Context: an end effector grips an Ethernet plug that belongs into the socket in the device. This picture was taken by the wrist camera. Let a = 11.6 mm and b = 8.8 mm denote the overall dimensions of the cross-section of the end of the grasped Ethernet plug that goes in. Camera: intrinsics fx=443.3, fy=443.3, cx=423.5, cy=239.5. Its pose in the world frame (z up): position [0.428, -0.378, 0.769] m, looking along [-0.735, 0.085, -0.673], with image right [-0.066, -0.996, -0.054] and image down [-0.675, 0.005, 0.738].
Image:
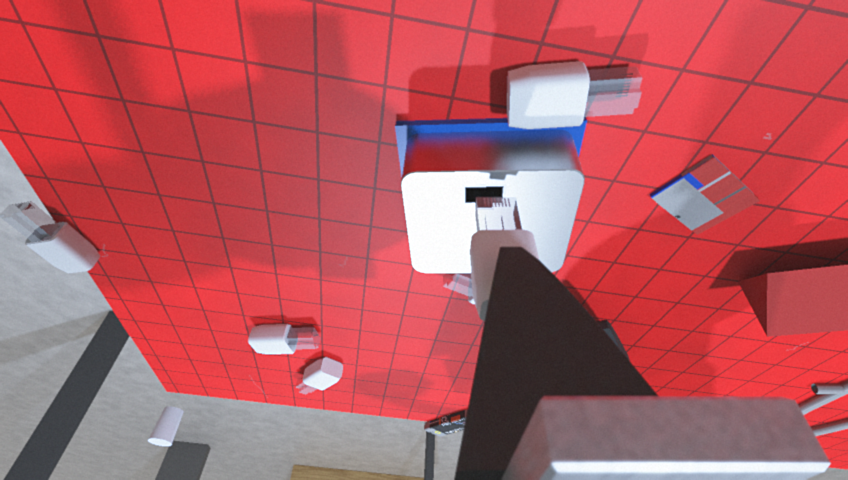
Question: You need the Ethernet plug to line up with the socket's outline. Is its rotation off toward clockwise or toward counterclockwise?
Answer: It's off toward clockwise.
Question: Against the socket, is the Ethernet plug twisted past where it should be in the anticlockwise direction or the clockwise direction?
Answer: clockwise
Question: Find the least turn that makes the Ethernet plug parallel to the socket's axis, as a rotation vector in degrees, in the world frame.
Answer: [-3, 1, 0]
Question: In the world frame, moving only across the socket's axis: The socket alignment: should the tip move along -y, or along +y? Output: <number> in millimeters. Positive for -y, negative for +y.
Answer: -2.8
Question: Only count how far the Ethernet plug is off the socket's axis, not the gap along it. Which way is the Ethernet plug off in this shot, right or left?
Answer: It's off to the right.
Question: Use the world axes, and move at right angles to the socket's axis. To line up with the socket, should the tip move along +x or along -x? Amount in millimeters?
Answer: -x, 3.4 mm
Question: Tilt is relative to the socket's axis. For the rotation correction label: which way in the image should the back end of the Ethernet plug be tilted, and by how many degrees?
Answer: Left, 3°
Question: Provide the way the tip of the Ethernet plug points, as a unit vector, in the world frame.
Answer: [0.01, 0.05, -1.00]
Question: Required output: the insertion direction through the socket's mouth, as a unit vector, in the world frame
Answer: [0.00, 0.00, -1.00]
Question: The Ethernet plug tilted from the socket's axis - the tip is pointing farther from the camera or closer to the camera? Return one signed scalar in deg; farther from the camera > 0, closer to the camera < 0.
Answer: -1
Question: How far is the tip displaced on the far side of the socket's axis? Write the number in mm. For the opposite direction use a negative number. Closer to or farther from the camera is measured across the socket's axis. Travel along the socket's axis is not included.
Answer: -3.1
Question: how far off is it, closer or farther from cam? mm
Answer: closer, 3.1 mm
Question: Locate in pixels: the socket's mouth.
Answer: (483, 194)
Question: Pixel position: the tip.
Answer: (494, 205)
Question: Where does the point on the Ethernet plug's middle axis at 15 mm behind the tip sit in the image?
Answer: (500, 243)
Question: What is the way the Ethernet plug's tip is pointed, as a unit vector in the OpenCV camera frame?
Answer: [0.00, -0.74, 0.67]
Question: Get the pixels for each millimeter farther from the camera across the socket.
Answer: 2.4
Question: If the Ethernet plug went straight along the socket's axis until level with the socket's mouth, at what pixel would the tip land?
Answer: (493, 186)
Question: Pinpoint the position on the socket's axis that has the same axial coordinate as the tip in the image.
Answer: (484, 213)
